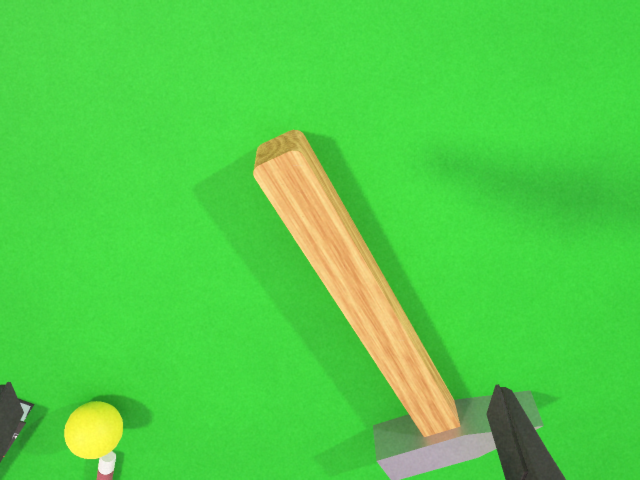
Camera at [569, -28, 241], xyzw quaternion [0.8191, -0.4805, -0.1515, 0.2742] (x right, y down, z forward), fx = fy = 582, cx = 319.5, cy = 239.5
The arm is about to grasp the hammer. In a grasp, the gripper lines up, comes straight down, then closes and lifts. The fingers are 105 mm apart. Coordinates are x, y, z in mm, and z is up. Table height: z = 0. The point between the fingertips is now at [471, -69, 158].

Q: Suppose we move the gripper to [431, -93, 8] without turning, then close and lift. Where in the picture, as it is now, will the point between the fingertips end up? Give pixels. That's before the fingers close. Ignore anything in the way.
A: [287, 205]

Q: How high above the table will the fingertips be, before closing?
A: 8 mm

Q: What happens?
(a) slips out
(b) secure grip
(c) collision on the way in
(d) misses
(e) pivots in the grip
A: e
